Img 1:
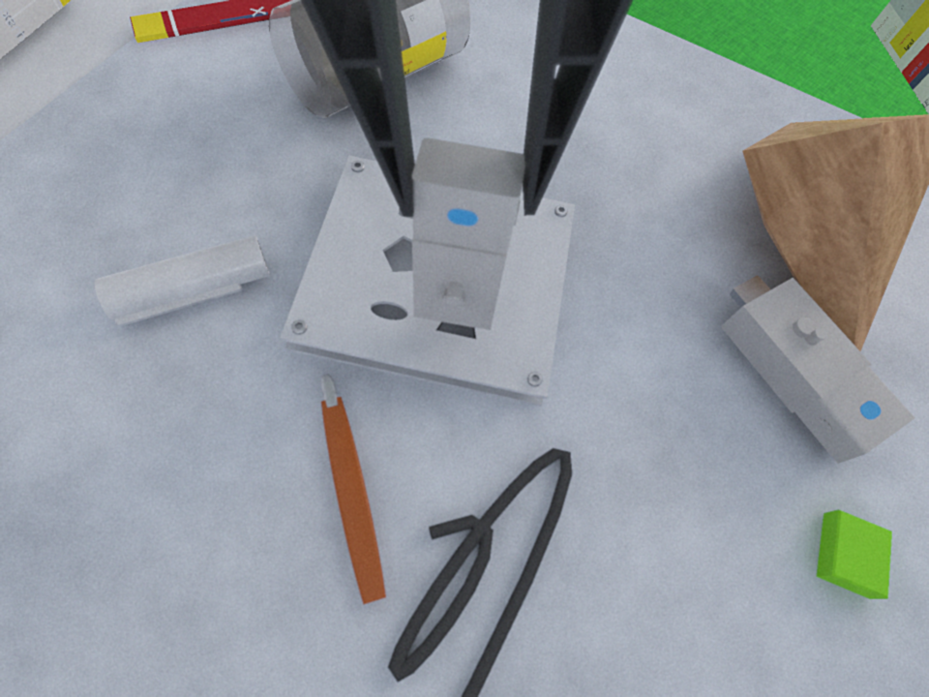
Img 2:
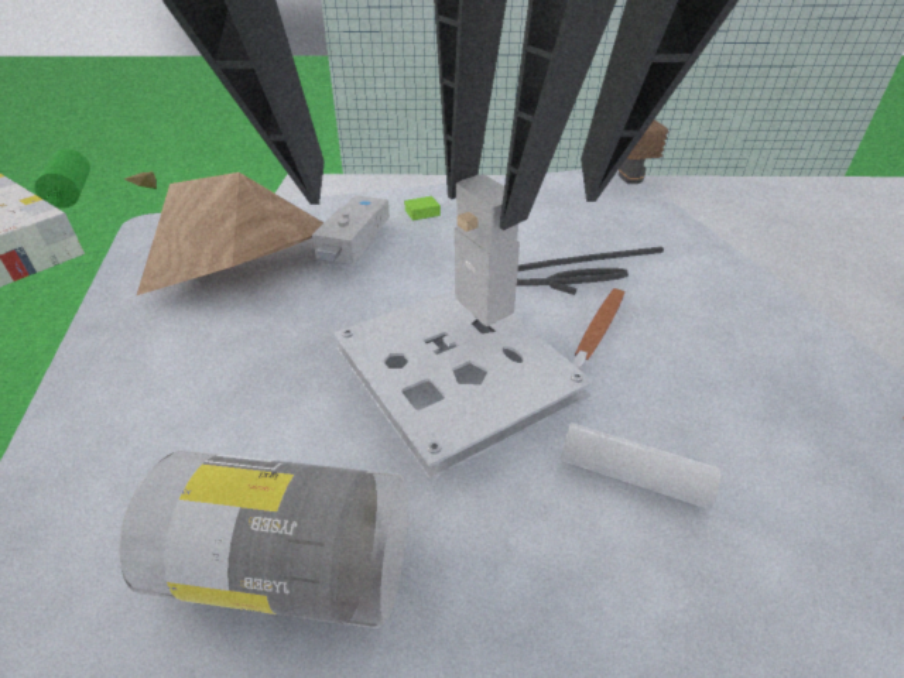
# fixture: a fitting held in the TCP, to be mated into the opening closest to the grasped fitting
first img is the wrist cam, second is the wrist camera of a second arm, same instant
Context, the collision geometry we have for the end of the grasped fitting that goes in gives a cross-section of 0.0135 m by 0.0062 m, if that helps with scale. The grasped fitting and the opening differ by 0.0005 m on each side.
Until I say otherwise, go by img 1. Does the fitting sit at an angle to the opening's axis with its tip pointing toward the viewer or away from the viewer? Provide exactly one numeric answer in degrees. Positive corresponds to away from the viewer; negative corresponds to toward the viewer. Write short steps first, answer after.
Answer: If it were straight, the fitting would be seen about 28° from end-on
It's seen about 31° from end-on
Its tail end leans 31 - 28 = 3° away from the viewer, so its tip points toward the viewer
Answer: -3
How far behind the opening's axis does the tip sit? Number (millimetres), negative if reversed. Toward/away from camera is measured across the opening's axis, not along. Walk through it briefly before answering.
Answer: Img 1: tip at (454, 315), opening at (458, 325)
Img 2: tip at (483, 318), opening at (482, 326)
Let g be the gap along the axis, d the offset away from img 1's camera, and s the offset to the right in img 1
s ≈ -1.8 mm
In img 1 it looks 3.5 mm out along the axis: 0.46 g + 0.89 d + 0.01 s = 3.5
In img 2 it looks 4.0 mm out along the axis: 0.79 g - 0.39 d + 0.48 s = 4.0
Solving: g = 6.5 mm, d = 0.6 mm
Answer: +0.6
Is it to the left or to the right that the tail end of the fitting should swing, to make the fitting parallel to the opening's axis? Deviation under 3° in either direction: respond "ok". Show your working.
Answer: Tip at (454, 315)
50 mm back along its center line: (464, 226)
If it were straight, that would be at (468, 234)
The difference has a component of 6.0 px to the left
At about 3.47 px/mm, that's 6.0 / 3.47 = 1.7 mm
Its tail end leans asin(1.7 / 50) = 2° that way, so its tip points to the right
Answer: ok
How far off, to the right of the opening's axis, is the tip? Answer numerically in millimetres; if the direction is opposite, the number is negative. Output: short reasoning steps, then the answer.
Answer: Tip at (454, 315), opening at (458, 325)
Gap along the axis ≈ 6.5 mm
Pushed straight in, it lands at (453, 323)
Its miss has a component of 4.9 px to the left
Scale that way ≈ 2.66 px/mm
Offset = 4.9 / 2.66 = 1.8 mm
Answer: -1.8
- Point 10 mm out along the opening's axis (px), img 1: (460, 313)
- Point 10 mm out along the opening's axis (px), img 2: (482, 311)
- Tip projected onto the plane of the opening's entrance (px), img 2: (483, 328)
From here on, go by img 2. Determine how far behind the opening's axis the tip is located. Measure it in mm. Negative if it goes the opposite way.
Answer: -1.8
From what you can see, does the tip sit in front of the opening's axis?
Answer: Yes
